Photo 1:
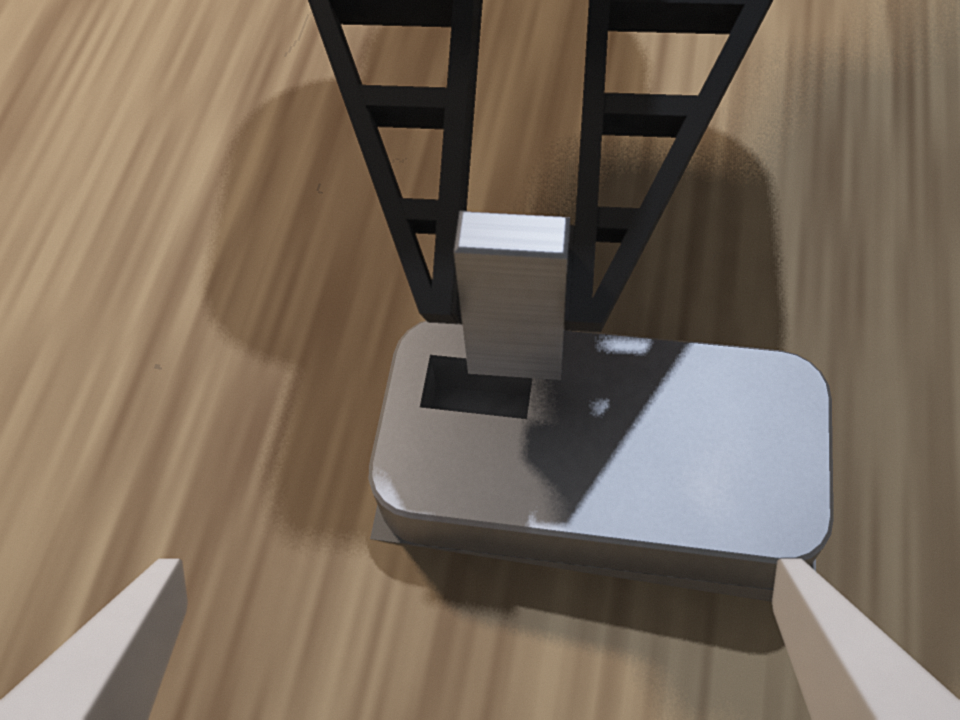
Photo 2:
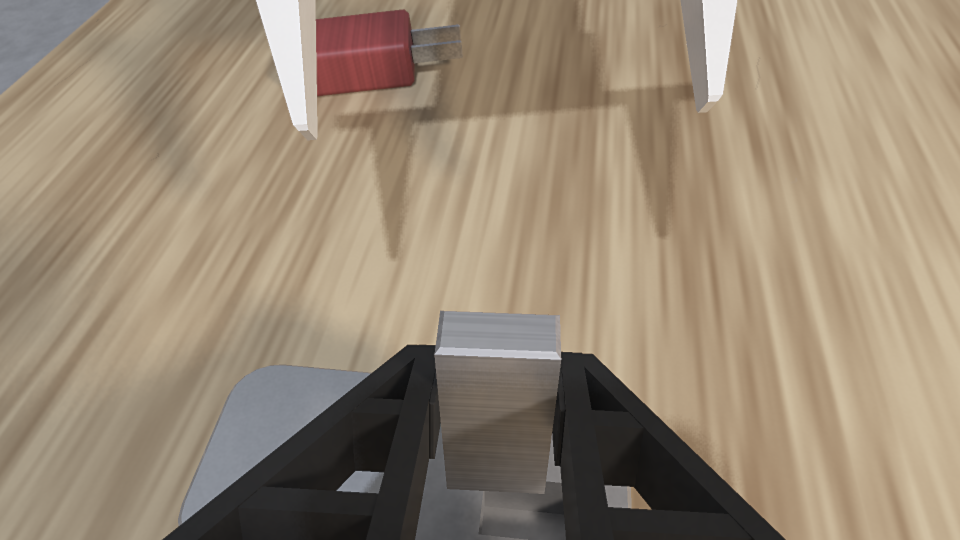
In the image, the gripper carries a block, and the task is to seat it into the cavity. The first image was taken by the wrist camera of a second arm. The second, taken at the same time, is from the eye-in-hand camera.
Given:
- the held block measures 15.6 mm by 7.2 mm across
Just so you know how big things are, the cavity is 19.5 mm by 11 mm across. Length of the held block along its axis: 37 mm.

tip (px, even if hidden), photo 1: [516, 360]

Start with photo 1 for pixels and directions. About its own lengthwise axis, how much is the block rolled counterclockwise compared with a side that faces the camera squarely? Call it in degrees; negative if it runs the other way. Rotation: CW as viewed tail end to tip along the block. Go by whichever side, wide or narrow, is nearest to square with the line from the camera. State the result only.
-6
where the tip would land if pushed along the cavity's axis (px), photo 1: [517, 391]
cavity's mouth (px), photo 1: [477, 386]

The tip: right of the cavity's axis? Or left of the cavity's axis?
right
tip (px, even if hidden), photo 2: [496, 472]
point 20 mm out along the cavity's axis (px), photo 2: [545, 452]

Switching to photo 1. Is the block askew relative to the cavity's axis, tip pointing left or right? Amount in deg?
1° left
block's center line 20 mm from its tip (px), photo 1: [514, 297]

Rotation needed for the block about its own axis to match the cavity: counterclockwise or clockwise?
clockwise

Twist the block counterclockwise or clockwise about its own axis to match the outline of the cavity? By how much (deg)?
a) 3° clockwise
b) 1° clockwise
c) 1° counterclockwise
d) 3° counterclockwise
a
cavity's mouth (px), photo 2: [536, 509]
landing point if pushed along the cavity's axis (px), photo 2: [494, 504]

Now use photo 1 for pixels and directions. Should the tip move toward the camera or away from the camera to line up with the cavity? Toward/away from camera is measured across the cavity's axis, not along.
away
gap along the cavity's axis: 11.6 mm
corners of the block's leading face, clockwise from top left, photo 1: [476, 342], [559, 348], [556, 378], [472, 372]
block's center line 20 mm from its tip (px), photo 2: [497, 405]
